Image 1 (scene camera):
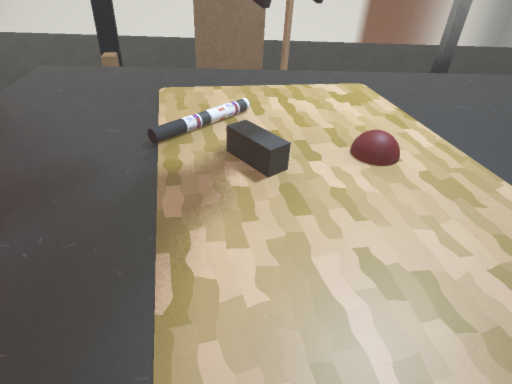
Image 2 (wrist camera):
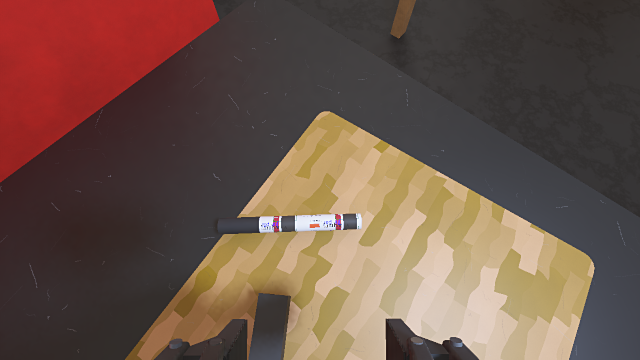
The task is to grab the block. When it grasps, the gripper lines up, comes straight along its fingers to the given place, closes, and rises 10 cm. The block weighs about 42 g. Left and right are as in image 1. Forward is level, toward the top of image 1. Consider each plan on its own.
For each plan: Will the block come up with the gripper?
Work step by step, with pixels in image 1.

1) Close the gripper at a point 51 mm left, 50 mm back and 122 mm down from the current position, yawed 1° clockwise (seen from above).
Open fingertips: (194, 161) and (248, 140)
Their height above the table: 16 mm
Way in: a finger hits the block at (260, 134).
Answer: No

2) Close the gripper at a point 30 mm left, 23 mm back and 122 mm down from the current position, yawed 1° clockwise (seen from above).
Open fingertips: (221, 147) and (268, 129)
Their height above the table: 17 mm
Way in: clear.
The fingers overlap it by 17 mm from their tips.
Width at the pads: 26 mm
Once gripped, the pads press on it head-on.
Weight: about 42 g
Center of mass: (256, 147)
The pads can hold that.
Answer: Yes

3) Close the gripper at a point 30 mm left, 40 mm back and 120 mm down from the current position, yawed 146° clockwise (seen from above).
Open fingertips: (238, 161) and (251, 130)
Their height above the table: 18 mm
Way in: a finger hits the block at (243, 120).
Answer: No
